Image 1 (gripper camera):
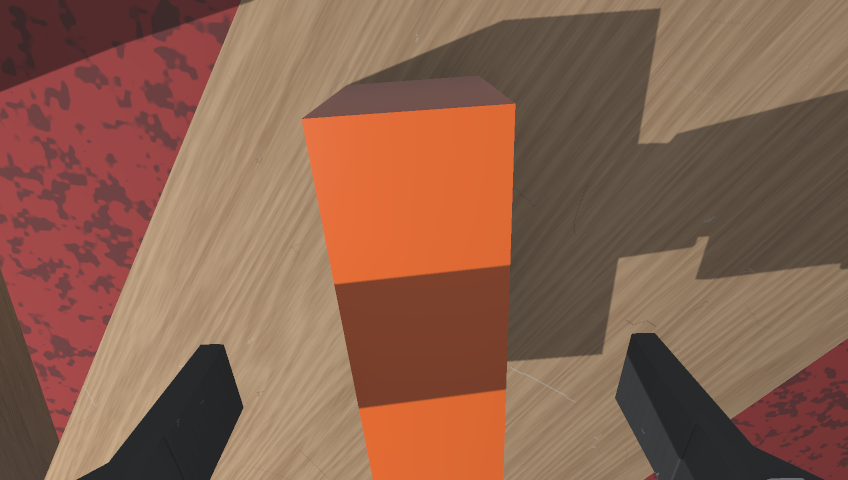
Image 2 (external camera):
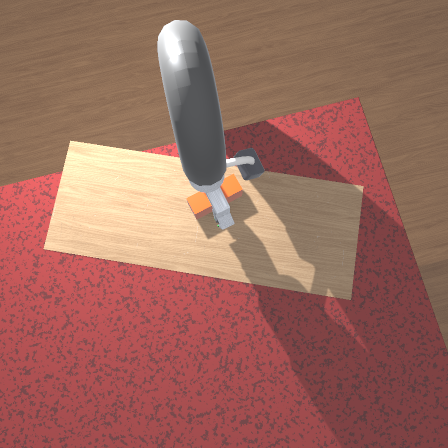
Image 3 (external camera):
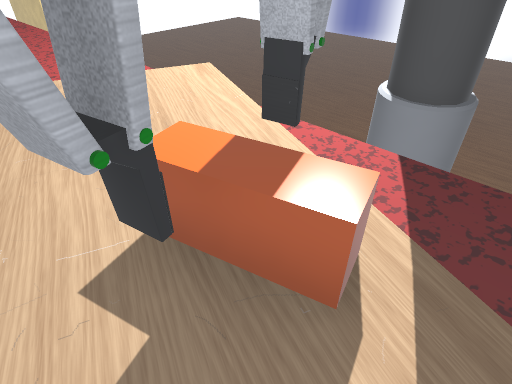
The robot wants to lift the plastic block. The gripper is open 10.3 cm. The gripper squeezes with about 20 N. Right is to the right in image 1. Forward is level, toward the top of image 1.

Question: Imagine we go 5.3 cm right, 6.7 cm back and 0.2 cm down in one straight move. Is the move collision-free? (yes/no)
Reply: no
